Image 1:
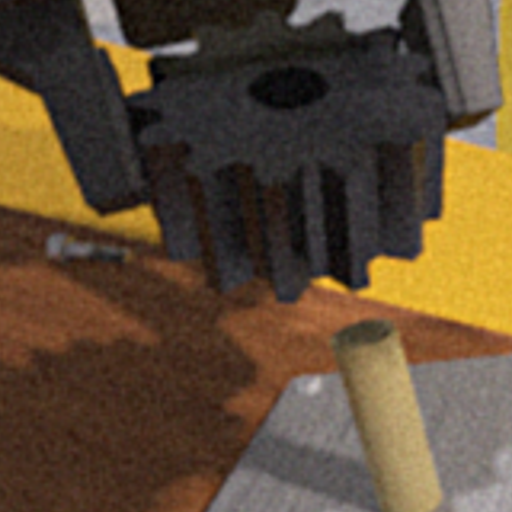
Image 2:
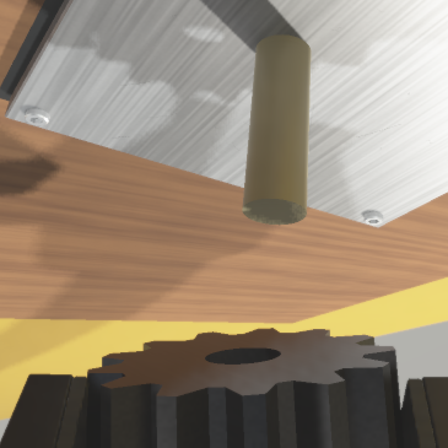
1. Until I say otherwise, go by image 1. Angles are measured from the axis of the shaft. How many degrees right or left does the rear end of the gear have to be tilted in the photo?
9° left.
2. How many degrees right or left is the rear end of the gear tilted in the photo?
9° right.
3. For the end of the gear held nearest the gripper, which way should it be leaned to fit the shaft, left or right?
left
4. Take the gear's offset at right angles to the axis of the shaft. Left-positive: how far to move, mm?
-3.1 mm
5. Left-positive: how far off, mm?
3.1 mm
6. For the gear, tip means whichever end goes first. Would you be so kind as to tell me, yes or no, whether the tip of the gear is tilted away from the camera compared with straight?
Yes
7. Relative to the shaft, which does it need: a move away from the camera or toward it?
toward
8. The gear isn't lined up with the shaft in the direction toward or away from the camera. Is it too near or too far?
Too far
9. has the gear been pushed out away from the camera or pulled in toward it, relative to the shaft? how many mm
pushed out away from the camera, 1.6 mm
